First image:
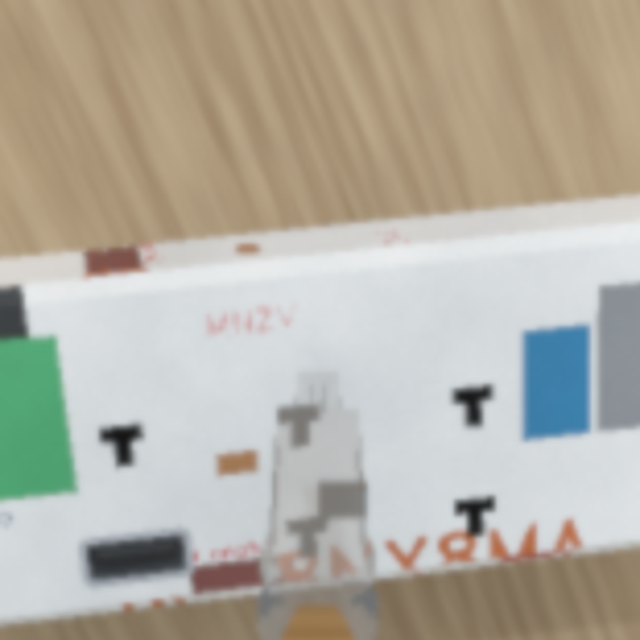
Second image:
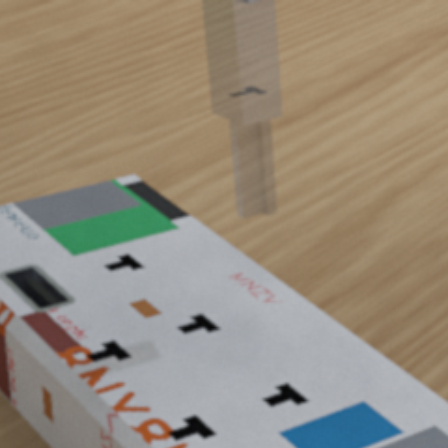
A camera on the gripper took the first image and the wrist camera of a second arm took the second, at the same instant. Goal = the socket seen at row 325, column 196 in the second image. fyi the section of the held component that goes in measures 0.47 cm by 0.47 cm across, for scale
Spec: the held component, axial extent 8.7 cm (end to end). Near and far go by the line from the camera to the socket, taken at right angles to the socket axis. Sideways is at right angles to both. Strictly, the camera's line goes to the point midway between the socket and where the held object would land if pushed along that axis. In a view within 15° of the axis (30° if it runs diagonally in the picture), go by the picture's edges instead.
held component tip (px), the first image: (317, 391)
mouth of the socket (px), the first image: (299, 426)
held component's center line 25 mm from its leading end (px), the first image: (317, 476)
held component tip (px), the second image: (254, 213)
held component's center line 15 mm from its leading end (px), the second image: (246, 107)
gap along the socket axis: 15.9 mm
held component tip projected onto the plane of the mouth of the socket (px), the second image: (250, 310)
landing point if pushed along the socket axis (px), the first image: (297, 351)

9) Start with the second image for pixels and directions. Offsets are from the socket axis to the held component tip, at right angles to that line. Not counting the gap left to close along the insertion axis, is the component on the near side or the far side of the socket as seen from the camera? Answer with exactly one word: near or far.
far

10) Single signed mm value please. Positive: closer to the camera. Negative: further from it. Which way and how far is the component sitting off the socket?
-4.9

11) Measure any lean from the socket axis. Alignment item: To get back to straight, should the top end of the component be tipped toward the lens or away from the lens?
The top end should be tipped 7° toward the lens.

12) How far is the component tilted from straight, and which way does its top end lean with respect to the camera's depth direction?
7 degrees, top end away from the camera

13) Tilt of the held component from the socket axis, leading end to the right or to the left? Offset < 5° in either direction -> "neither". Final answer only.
right

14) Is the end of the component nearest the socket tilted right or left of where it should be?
right
